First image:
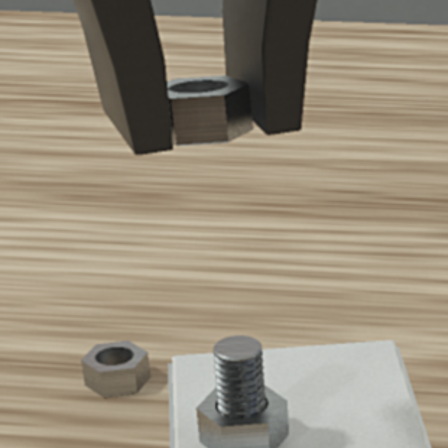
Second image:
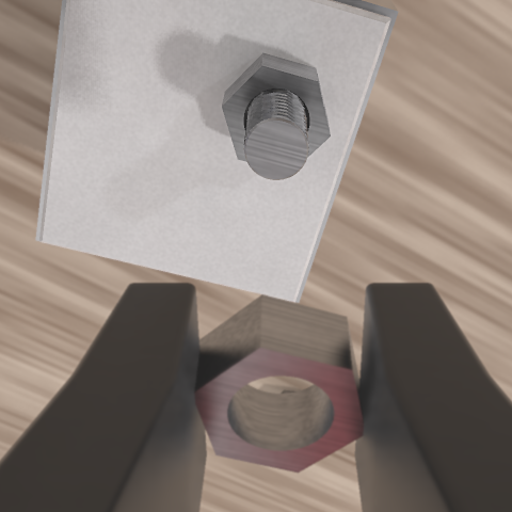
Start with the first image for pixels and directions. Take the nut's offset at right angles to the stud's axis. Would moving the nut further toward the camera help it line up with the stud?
Yes

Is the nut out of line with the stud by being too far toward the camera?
No

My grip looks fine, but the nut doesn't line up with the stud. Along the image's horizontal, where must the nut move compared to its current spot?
To the right of it.

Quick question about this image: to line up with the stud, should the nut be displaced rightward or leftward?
It should be displaced rightward.

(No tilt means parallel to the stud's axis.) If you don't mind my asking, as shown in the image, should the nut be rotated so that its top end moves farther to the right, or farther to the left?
Its top end should move 2° farther to the right.

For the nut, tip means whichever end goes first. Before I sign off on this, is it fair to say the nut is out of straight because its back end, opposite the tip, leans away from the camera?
Yes

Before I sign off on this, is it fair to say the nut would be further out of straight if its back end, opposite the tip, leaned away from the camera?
Yes

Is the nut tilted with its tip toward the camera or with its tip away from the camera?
It's tilted 6° with its tip toward the camera.
